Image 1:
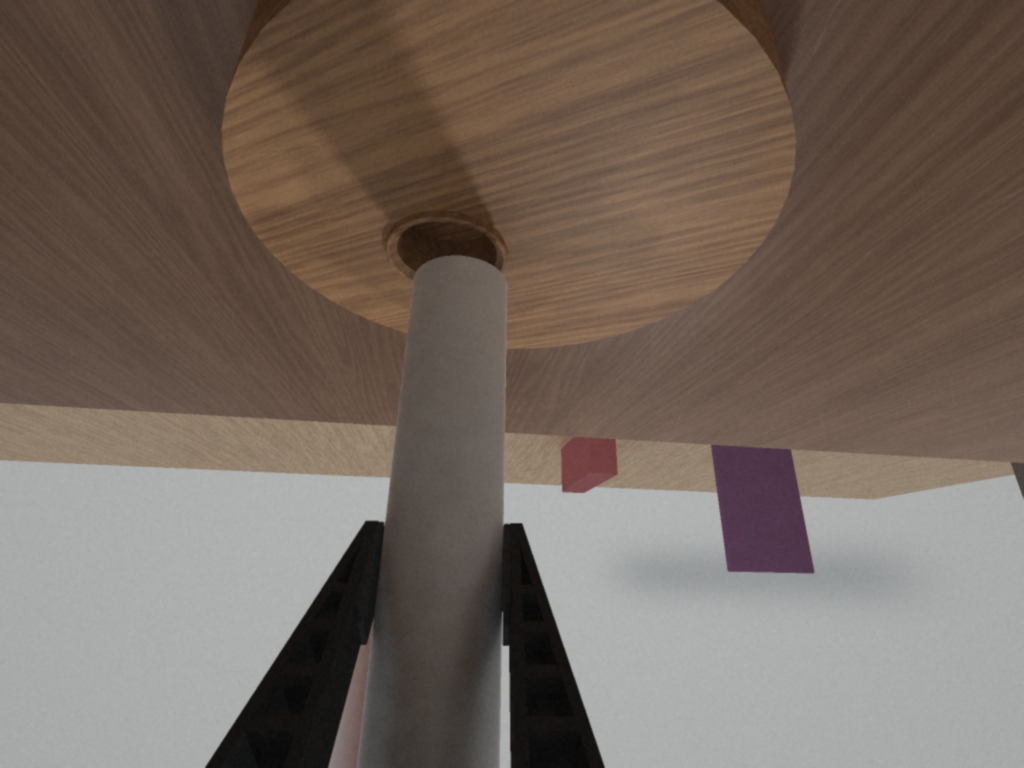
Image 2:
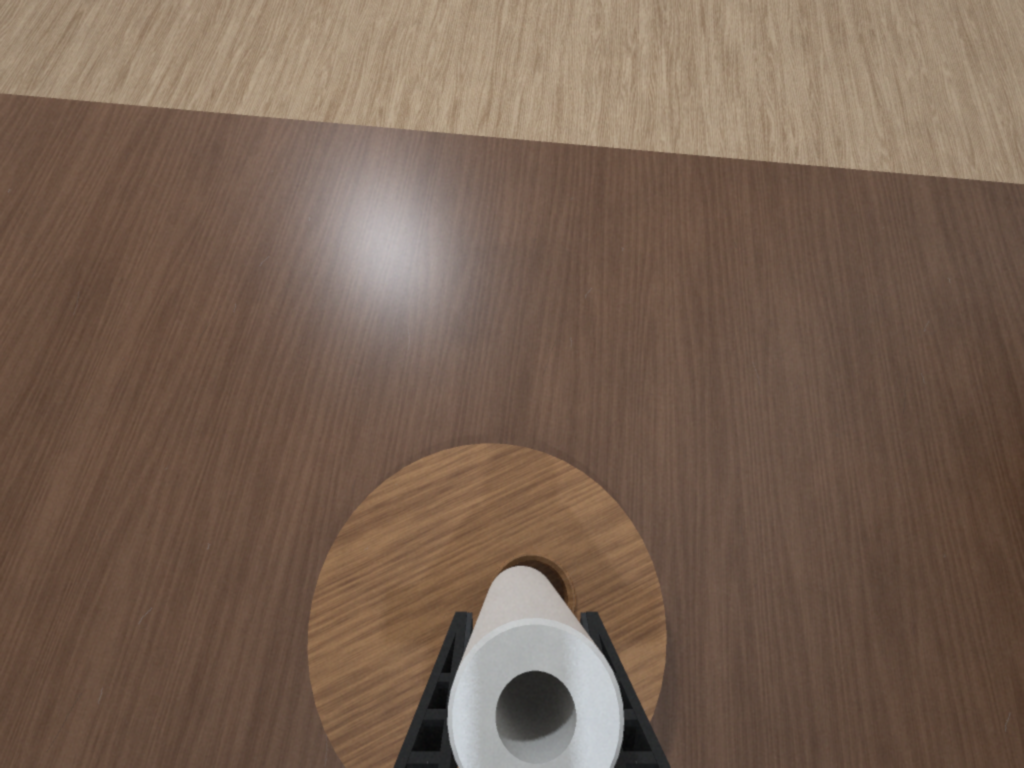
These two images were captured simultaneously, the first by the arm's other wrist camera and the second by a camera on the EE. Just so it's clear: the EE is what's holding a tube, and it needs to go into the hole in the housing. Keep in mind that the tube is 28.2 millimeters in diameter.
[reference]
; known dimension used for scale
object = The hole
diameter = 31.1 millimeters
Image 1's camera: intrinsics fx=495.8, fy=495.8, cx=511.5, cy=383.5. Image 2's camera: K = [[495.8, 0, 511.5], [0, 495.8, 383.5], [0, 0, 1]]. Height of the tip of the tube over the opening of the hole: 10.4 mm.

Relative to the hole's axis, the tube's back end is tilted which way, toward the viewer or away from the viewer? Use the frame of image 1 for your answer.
Toward
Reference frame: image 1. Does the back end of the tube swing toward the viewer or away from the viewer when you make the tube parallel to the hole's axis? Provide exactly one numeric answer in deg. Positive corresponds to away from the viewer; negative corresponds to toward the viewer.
4.0
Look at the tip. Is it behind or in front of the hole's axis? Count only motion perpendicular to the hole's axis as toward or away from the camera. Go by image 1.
In front
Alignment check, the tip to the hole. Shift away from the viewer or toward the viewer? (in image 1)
Away
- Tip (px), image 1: [460, 286]
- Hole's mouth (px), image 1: [447, 259]
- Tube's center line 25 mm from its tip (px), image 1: [455, 359]
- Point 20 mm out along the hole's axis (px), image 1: [442, 315]
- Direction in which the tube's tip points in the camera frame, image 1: [0.01, -0.90, 0.43]
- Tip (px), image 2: [521, 602]
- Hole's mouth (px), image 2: [532, 598]
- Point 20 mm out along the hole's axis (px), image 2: [534, 601]
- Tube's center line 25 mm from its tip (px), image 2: [522, 612]
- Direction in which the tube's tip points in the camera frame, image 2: [0.00, 0.28, 0.96]
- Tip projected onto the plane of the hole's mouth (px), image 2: [520, 601]
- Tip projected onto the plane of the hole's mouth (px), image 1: [462, 257]
